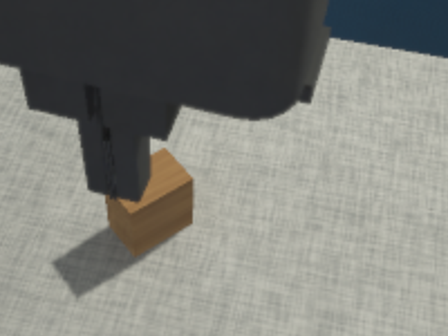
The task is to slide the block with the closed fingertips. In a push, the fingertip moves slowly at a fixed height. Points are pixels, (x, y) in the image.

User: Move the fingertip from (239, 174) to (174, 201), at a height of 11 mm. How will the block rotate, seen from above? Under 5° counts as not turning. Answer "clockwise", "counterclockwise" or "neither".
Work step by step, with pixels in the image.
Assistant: In the image, it goes mostly left.
The center of mass is at (149, 202). Projected to the push's height, it's at (150, 211).
The push's line passes through the center of mass.
Pushing left, through the center of mass, slides it with almost no turn.
Answer: neither
